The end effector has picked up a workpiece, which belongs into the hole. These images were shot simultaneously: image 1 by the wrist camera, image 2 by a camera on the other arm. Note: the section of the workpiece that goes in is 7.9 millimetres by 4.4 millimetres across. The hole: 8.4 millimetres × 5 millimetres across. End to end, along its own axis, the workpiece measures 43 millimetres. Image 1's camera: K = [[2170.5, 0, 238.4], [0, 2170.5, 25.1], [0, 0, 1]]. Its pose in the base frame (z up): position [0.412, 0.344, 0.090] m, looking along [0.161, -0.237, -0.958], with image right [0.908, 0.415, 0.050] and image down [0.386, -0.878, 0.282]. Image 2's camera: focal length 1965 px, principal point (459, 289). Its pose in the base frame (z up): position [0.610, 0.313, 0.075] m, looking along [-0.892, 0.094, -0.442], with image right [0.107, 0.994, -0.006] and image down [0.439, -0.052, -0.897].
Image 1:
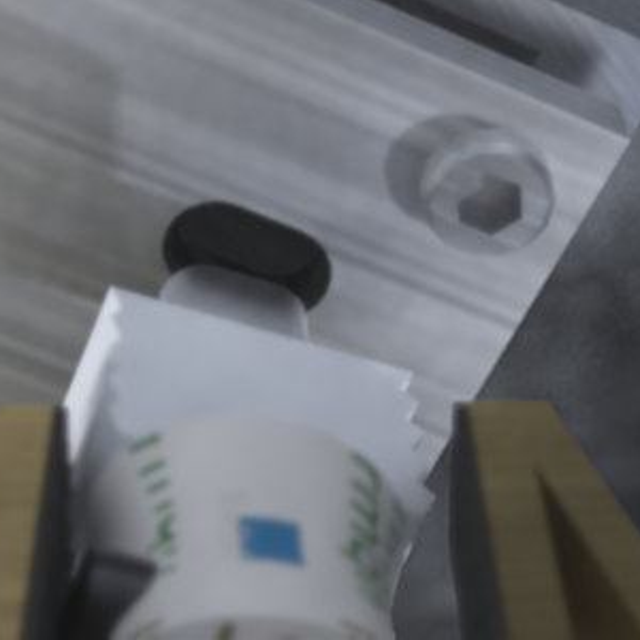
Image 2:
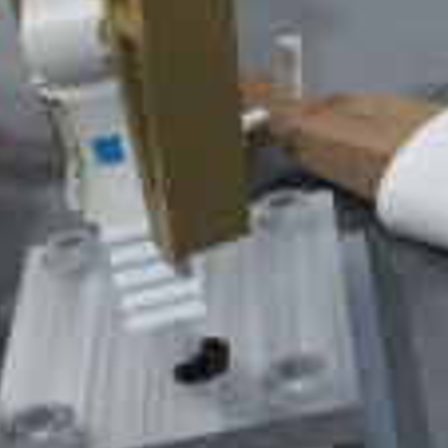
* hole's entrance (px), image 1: (247, 261)
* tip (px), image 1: (232, 307)
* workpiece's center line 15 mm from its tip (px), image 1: (244, 489)
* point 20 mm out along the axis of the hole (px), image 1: (242, 491)
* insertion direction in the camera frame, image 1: [0.01, -0.41, 0.91]
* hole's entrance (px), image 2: (200, 360)
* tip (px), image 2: (178, 345)
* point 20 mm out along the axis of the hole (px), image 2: (154, 178)
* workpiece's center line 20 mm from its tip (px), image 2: (129, 167)
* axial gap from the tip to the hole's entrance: 2.1 mm
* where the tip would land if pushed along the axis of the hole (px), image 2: (183, 363)
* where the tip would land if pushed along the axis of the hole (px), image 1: (233, 286)
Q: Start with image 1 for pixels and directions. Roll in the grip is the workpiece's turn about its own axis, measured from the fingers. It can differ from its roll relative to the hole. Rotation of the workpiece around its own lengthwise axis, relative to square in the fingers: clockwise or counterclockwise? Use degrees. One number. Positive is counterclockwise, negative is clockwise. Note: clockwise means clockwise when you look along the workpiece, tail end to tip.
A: -21.0
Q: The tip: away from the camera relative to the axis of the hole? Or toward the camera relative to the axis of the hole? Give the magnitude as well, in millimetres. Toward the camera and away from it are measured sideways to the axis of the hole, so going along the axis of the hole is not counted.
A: away, 1.6 mm
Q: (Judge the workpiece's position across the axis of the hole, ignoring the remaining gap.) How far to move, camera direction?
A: 1.6 mm toward the camera.
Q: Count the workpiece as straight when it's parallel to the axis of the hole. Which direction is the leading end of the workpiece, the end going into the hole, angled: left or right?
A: left
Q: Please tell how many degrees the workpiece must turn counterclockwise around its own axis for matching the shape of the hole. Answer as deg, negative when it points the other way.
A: -4.6
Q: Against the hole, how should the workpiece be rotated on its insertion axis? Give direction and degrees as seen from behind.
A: Clockwise 4.6°
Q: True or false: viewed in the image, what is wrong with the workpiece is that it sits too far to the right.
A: False
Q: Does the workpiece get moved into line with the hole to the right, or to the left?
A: right
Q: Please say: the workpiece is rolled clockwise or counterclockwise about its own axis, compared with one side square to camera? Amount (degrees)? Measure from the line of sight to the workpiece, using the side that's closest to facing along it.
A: clockwise, 23.2°
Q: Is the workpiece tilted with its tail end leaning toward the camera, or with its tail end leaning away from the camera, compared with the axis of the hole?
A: away
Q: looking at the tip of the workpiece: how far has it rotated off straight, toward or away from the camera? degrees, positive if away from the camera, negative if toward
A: -1.8°
